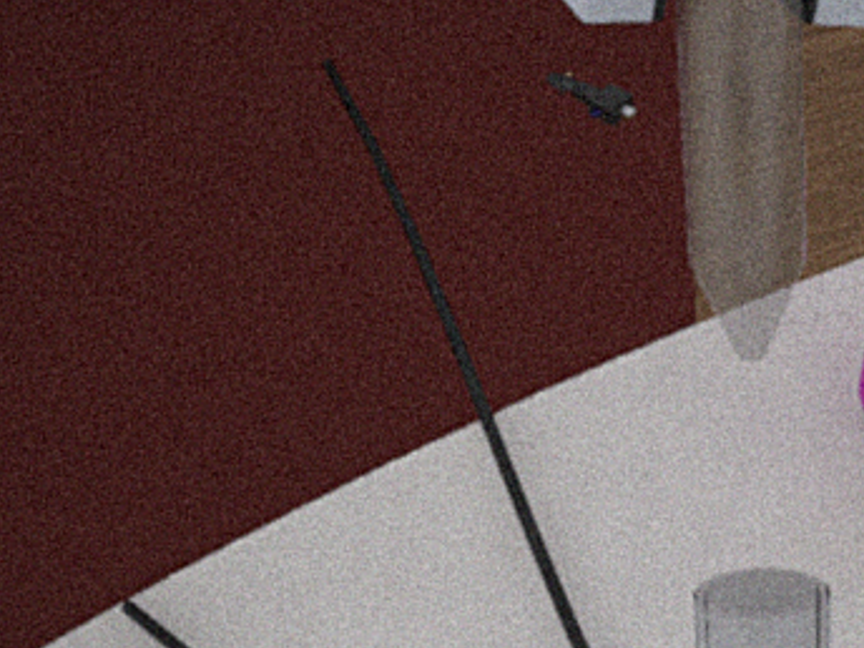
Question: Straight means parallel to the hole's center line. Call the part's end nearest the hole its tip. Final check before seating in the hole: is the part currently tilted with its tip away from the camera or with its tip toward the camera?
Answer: It is tilted with its tip 10° away from the camera.
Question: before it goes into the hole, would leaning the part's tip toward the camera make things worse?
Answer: no
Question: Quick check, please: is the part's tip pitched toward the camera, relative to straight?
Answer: No
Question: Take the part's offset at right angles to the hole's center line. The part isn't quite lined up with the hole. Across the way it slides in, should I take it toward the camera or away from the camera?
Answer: toward
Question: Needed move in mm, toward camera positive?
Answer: 2 mm
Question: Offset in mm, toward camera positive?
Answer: -2 mm
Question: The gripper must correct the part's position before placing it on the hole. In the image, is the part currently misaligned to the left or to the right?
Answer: To the left
